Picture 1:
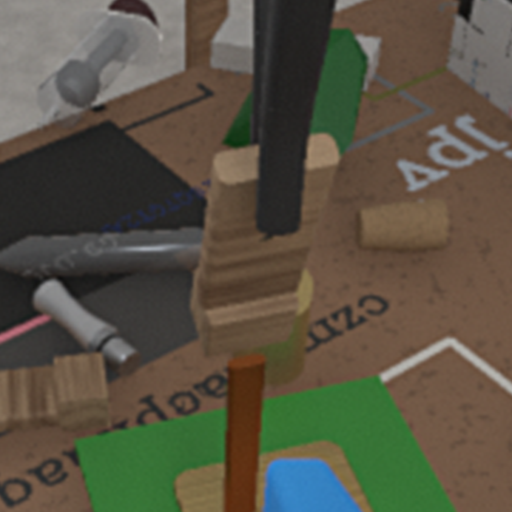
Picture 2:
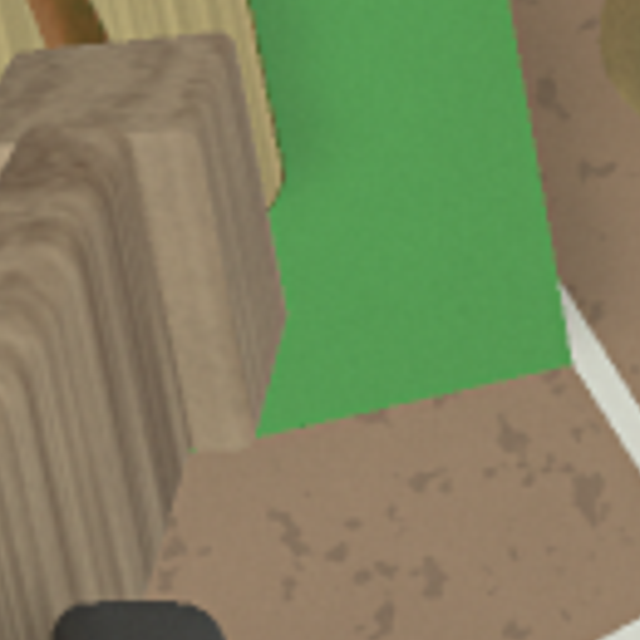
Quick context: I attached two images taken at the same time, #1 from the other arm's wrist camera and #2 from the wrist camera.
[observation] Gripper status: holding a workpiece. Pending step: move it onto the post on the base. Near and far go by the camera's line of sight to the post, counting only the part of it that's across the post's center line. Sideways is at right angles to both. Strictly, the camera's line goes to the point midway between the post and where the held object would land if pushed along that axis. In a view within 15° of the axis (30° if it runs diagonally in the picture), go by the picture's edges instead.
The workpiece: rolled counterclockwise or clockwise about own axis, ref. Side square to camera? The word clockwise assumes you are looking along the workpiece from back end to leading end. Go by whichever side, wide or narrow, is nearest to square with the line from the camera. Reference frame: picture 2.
Counterclockwise
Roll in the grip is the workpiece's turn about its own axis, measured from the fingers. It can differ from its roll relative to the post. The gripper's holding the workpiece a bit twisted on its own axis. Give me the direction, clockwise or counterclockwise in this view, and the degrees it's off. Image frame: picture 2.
Counterclockwise, 14°
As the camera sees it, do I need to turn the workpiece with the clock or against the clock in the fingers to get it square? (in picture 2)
with
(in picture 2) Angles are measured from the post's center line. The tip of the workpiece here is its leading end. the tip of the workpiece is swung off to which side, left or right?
right
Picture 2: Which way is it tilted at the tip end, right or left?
right
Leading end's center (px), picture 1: (239, 322)
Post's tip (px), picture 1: (246, 361)
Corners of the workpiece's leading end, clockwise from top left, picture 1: (189, 303), (272, 287), (289, 340), (204, 358)
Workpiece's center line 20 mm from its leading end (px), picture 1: (249, 279)
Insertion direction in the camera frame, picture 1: [0.04, 0.65, 0.76]
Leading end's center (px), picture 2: (148, 188)
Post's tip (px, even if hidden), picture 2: (122, 144)
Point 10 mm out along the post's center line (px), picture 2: (146, 198)
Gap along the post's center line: 14 mm
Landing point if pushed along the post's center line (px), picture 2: (114, 114)
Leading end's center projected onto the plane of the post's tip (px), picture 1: (237, 363)
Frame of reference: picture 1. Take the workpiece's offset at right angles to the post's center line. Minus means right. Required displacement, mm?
-2 mm
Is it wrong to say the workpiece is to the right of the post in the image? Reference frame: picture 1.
Yes
